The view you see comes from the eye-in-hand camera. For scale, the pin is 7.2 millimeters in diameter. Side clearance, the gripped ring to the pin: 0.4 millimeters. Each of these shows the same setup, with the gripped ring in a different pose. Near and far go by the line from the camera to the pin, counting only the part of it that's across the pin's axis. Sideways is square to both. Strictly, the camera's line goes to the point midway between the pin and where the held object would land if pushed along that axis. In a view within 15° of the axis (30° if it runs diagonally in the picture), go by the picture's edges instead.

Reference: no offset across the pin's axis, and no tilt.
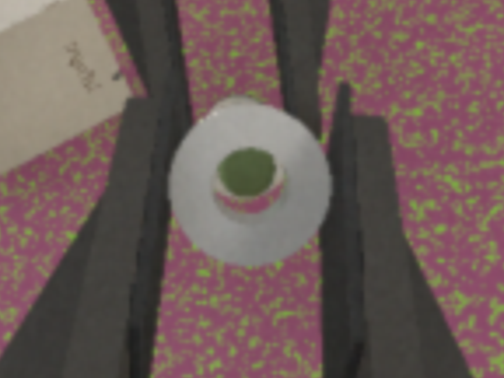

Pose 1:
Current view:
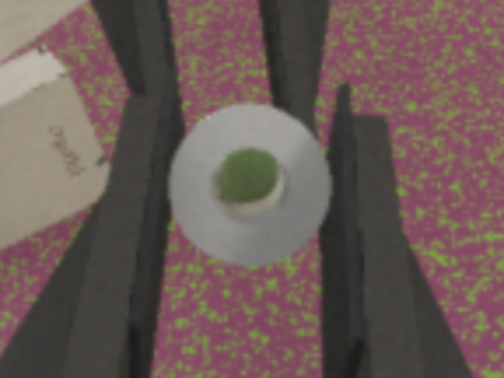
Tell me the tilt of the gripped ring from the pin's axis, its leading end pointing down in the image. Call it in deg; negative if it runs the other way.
-8

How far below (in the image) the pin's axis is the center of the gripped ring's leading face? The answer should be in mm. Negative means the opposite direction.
1.0
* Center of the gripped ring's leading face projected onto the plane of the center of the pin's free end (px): [244, 181]

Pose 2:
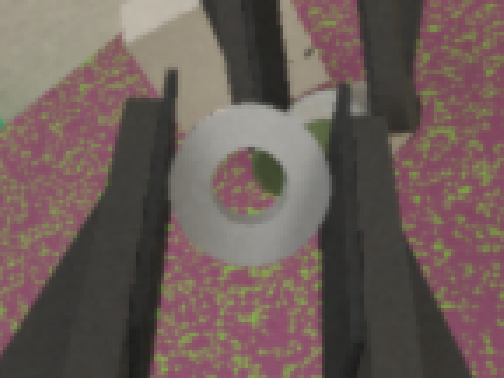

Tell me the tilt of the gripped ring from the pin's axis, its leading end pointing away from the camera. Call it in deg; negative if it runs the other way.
15

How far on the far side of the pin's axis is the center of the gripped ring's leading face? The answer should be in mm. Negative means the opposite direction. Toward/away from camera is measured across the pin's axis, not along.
2.4
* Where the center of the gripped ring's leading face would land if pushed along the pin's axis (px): [259, 172]

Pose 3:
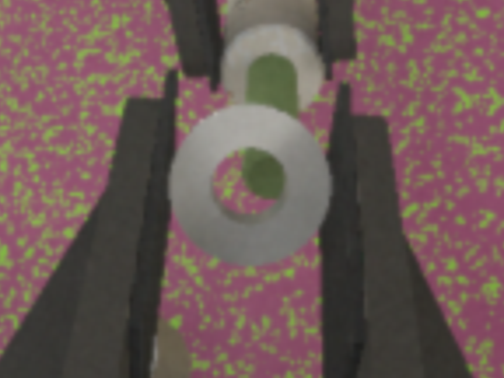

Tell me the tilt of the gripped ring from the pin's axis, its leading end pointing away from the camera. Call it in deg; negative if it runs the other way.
24

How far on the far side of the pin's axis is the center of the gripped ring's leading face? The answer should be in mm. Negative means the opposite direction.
-2.1
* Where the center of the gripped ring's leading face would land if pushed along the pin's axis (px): [249, 160]

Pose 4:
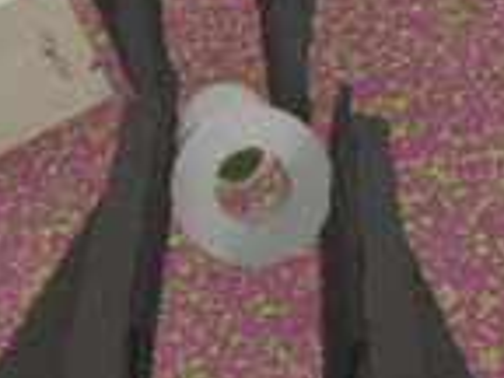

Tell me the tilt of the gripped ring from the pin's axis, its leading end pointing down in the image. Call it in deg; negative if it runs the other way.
0

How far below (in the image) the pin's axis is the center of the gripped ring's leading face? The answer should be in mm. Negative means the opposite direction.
2.8
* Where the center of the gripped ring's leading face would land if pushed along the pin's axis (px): [245, 175]

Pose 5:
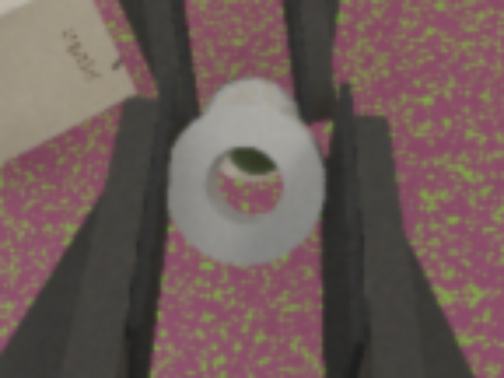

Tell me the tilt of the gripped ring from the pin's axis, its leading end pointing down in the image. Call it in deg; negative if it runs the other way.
1

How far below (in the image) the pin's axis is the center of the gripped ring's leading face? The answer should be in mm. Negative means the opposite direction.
3.7
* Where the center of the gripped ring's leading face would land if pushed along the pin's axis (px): [253, 177]

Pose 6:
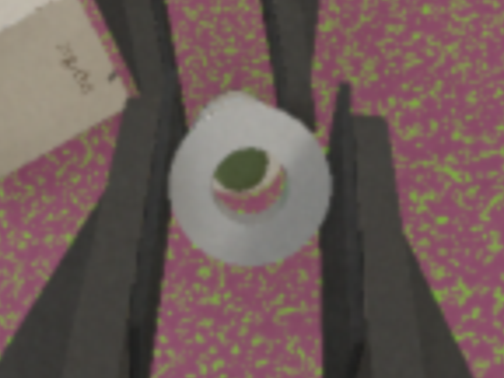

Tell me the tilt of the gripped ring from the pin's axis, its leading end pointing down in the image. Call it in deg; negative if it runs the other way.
0

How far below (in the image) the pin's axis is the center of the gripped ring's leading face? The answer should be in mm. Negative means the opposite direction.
1.0
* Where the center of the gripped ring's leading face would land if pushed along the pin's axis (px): [247, 171]

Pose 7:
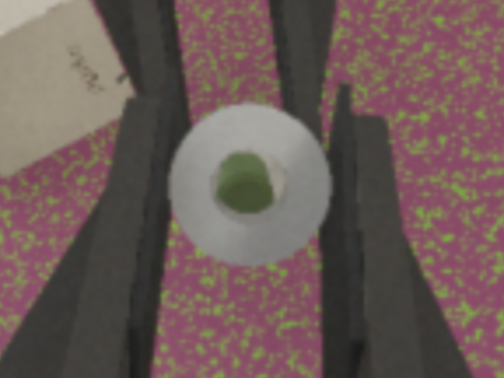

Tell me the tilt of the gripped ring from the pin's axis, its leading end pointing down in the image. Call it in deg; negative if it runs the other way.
1

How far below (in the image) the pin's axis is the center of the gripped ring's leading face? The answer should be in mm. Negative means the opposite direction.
-3.7
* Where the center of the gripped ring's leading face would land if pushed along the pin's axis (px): [248, 171]
